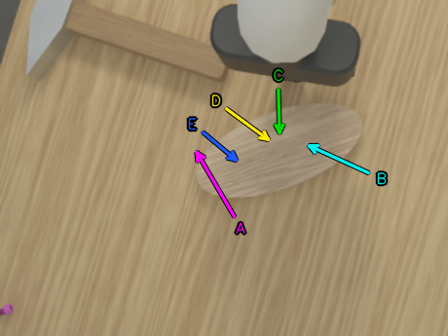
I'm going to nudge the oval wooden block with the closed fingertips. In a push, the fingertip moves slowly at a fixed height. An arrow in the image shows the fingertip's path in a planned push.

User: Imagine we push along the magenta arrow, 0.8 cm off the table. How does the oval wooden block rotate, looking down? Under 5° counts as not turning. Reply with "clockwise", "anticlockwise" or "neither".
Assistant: clockwise
